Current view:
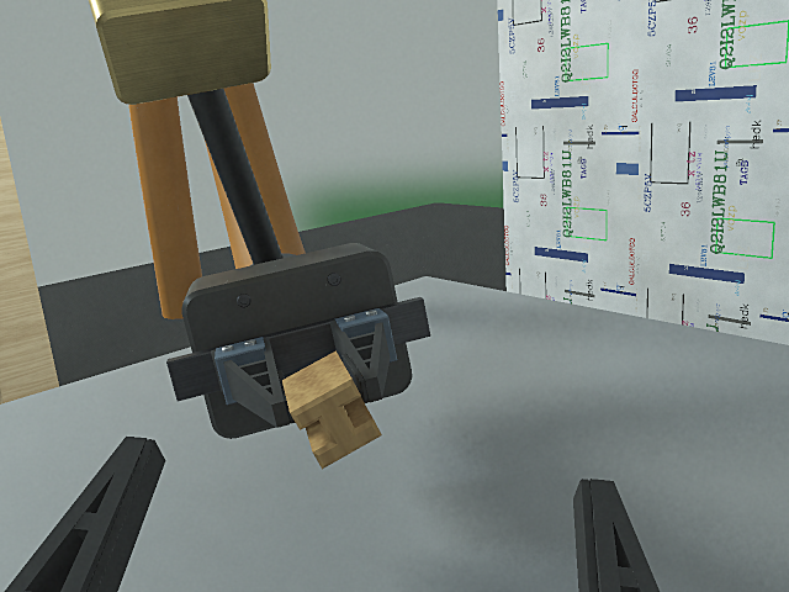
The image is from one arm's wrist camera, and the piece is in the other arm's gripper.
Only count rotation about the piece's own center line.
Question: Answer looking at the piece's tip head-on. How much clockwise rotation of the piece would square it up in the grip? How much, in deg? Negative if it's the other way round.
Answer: +15

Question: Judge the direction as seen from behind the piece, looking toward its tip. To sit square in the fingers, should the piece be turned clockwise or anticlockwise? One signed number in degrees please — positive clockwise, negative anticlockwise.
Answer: -15

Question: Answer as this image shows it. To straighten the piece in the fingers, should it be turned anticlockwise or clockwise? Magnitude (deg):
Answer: Clockwise, 15°

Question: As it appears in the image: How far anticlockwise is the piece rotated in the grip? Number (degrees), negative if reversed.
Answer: +15
